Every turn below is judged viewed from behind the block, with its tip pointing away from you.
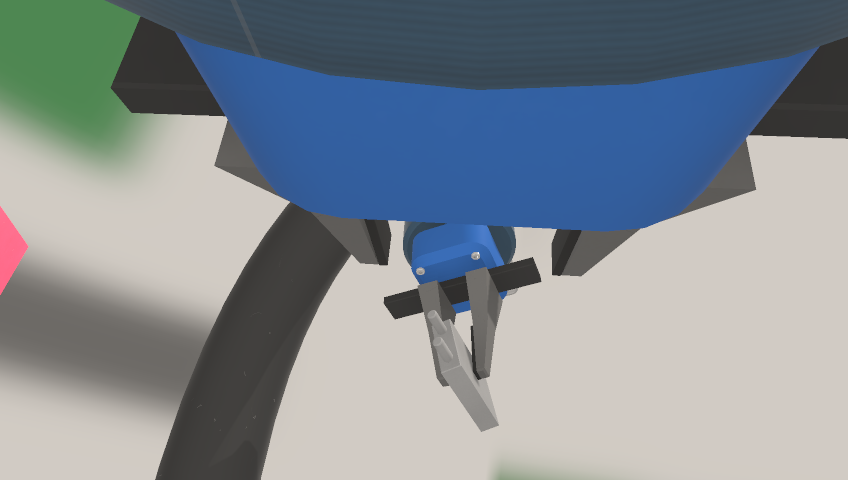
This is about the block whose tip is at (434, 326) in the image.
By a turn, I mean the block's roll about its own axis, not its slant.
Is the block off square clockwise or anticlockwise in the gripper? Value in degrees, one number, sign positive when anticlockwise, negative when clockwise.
-10
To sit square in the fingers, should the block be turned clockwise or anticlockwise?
Anticlockwise
